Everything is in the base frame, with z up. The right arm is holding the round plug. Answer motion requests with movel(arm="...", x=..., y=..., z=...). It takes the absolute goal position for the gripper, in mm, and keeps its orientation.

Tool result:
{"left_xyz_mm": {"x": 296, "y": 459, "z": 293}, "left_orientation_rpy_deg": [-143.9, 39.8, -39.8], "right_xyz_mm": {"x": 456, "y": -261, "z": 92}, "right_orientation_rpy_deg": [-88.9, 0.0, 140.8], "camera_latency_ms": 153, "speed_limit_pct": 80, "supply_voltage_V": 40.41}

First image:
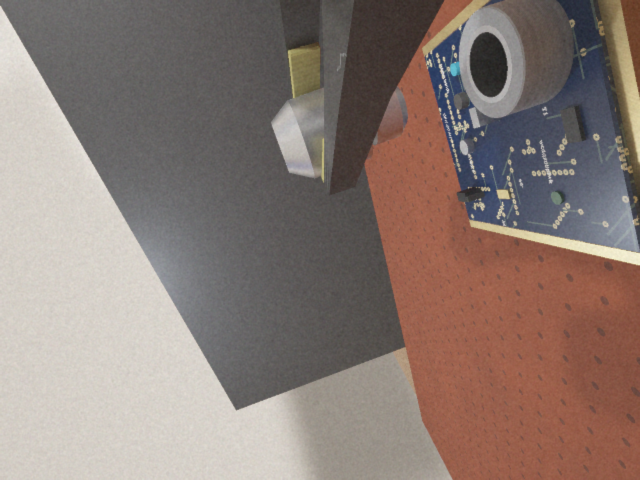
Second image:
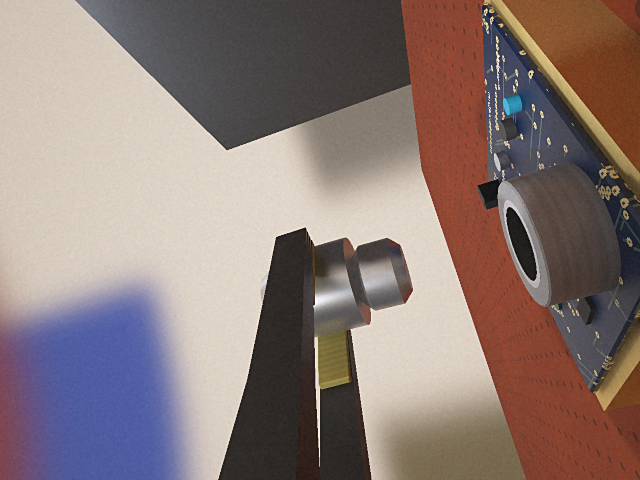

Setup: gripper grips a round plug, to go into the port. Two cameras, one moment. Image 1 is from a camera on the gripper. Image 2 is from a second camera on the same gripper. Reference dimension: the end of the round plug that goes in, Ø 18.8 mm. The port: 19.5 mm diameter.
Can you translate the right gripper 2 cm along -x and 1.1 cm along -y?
movel(arm="right", x=436, y=-272, z=92)
